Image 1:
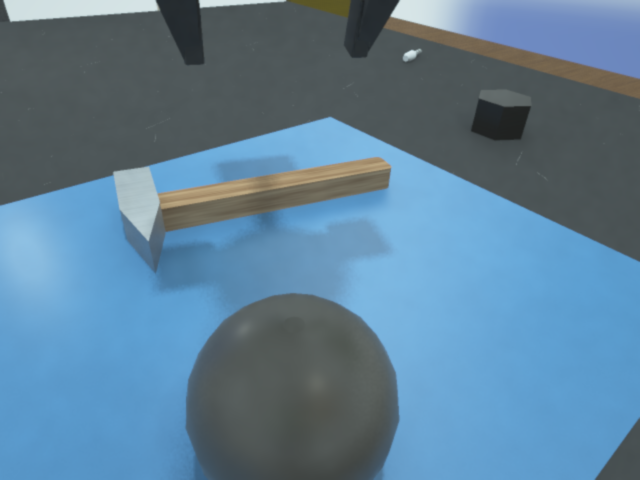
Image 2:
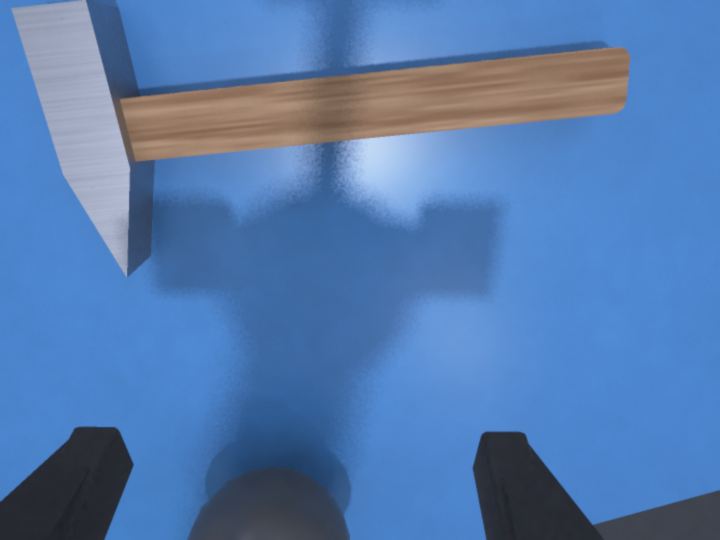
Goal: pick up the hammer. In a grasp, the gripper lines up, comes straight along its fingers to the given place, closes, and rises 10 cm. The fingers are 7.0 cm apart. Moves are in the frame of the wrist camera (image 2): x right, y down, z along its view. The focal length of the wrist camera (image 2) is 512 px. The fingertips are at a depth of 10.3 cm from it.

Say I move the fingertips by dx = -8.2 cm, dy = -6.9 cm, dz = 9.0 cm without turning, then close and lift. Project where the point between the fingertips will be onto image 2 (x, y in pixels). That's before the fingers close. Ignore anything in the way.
(111, 182)

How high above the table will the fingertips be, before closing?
0.8 cm

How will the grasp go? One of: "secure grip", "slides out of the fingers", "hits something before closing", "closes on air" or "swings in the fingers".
secure grip

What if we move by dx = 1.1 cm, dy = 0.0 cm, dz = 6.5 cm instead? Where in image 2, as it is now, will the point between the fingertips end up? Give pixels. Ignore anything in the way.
(357, 379)

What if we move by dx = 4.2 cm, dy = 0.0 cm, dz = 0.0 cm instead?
(510, 448)
